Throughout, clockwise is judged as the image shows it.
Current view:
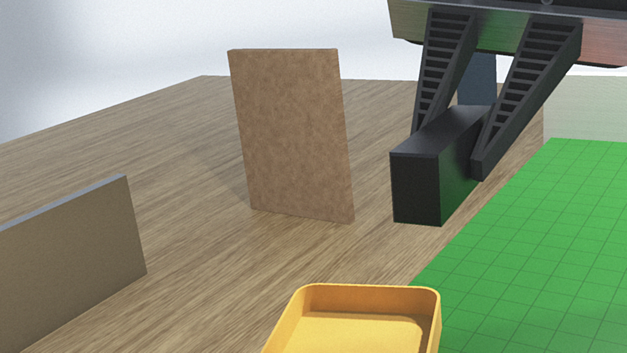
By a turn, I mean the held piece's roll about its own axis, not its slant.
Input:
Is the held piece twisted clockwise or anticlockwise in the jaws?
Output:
Anticlockwise

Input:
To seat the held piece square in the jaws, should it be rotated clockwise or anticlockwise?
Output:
Clockwise
